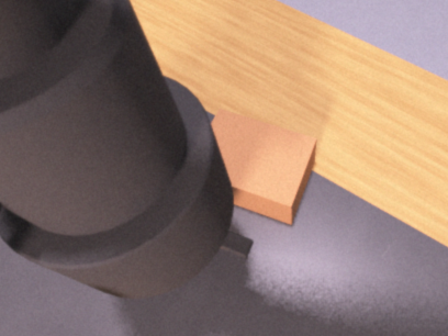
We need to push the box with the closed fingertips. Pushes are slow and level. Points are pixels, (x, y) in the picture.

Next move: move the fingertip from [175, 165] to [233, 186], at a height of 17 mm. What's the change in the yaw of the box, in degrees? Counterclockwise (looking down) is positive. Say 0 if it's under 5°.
19
